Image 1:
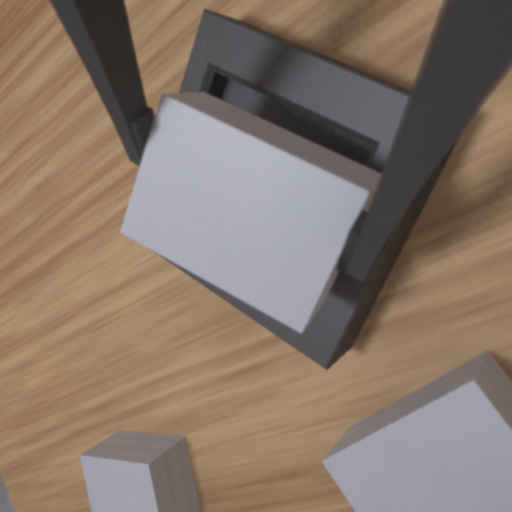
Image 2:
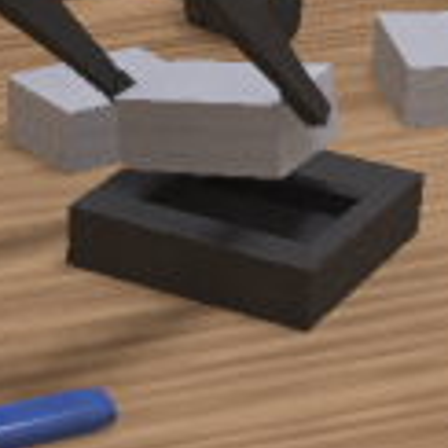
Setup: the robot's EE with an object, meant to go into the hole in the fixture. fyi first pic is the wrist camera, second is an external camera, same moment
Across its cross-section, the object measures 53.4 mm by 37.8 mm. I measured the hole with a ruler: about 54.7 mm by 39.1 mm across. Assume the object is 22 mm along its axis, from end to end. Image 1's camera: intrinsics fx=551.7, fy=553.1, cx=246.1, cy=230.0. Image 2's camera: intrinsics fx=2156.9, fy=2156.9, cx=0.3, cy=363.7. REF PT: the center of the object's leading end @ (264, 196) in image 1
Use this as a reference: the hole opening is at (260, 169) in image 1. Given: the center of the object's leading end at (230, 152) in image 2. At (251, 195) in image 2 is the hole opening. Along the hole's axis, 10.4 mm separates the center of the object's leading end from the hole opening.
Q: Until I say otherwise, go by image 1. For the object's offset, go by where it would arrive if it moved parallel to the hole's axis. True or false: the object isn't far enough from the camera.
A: True

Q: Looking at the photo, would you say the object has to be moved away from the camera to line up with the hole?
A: Yes

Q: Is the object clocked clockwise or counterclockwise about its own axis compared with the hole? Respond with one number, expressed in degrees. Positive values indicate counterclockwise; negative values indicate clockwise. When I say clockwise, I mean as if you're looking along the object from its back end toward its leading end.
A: -0.7

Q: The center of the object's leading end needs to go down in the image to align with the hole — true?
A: no

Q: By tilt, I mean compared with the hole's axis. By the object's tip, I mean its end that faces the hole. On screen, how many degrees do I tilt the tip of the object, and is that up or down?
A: 6.3°, down

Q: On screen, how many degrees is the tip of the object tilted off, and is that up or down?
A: 6.3°, up

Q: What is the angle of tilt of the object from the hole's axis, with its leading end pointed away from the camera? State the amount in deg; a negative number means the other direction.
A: 8.7

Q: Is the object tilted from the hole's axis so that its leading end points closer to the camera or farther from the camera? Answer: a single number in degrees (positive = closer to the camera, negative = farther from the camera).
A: -8.7

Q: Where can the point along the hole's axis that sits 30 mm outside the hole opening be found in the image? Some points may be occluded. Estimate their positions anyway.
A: (200, 176)

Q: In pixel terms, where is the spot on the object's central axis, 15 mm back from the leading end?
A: (243, 207)

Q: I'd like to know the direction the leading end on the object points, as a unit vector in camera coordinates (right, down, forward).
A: [0.37, -0.24, 0.90]

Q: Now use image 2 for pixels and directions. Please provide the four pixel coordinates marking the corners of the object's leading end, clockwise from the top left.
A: (123, 169), (184, 129), (339, 136), (281, 179)

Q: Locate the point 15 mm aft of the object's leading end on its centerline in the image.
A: (225, 105)

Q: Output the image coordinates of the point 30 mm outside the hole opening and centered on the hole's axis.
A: (257, 101)

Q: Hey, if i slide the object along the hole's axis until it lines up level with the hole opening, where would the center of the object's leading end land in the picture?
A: (229, 184)

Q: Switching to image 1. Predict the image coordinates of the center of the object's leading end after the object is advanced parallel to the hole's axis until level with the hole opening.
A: (282, 193)
